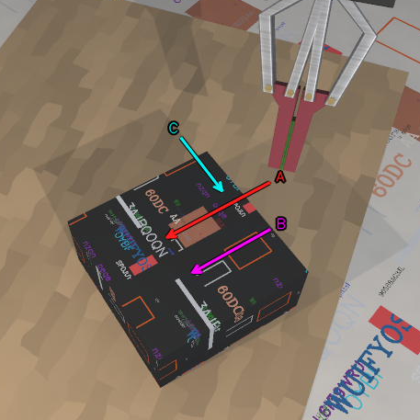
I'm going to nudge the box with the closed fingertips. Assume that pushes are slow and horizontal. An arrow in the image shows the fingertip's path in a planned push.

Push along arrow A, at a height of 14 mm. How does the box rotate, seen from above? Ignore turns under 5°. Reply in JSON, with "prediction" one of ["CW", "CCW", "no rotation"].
{"prediction": "CCW"}

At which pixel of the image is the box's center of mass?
(184, 264)

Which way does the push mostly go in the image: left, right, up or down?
left

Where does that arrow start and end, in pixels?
From (268, 182) to (167, 236)
